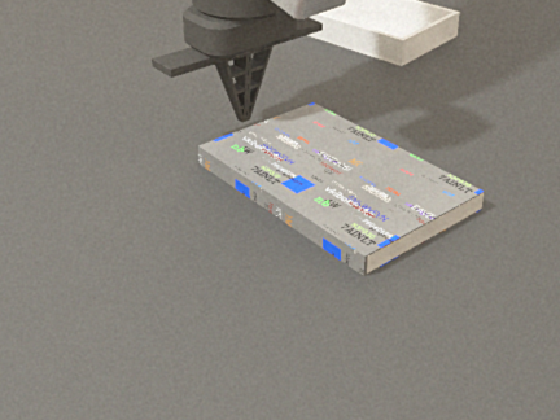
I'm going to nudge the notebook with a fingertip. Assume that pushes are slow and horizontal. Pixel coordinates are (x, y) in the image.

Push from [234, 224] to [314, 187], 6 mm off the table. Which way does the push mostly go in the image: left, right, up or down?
right

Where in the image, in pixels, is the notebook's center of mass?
[334, 176]

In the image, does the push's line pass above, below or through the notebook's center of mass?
Through it

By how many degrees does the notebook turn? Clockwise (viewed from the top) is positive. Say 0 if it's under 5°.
0
